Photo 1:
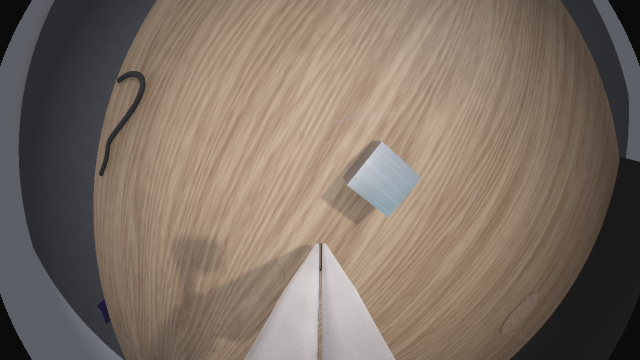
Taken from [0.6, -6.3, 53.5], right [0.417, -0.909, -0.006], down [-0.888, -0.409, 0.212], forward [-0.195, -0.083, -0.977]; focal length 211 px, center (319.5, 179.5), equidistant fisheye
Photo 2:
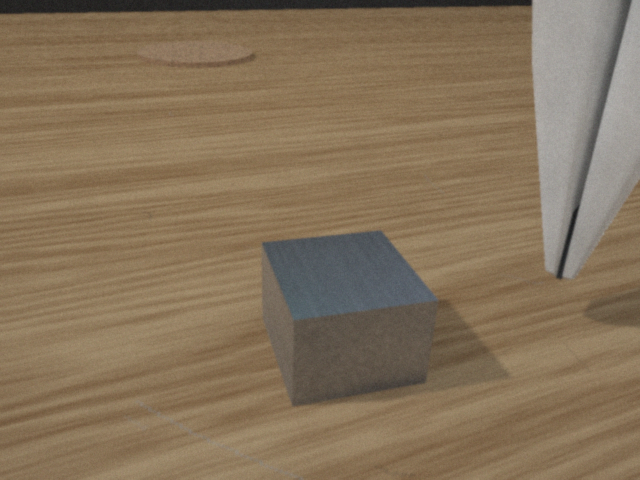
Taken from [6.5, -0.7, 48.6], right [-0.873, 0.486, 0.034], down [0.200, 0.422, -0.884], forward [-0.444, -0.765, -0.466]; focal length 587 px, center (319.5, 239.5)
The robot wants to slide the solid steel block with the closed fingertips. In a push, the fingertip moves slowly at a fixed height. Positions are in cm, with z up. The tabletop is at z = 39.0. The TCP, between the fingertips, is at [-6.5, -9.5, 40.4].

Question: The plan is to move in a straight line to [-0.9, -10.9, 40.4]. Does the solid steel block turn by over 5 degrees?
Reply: No
